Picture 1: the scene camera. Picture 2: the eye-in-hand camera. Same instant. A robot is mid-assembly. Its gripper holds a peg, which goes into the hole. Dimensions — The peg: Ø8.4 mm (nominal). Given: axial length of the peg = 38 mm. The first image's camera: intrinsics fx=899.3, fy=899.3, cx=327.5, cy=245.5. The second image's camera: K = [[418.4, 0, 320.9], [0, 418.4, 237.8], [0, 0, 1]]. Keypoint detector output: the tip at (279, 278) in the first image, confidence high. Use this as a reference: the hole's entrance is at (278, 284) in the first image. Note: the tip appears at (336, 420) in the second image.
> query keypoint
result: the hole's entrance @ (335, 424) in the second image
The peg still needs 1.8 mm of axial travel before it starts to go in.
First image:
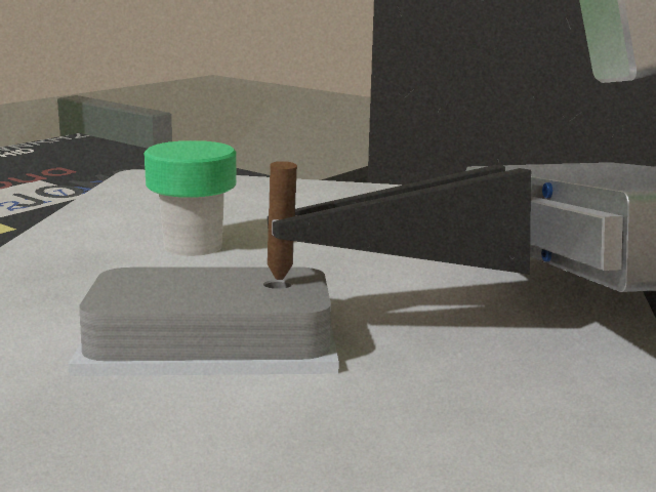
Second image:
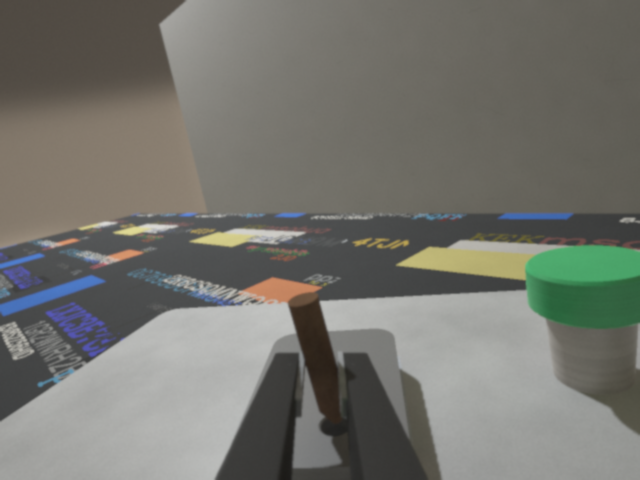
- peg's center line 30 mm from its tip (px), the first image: (282, 190)
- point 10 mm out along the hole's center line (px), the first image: (278, 254)
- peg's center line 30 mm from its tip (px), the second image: (310, 327)
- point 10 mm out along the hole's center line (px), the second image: (331, 394)
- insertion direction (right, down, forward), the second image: [0.12, 0.97, 0.23]
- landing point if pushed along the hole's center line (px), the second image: (337, 425)
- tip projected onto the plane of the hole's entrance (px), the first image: (279, 283)
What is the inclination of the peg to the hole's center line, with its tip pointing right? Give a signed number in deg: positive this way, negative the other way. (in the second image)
+7
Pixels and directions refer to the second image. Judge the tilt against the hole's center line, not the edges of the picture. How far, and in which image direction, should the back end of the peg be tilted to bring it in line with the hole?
7° to the right
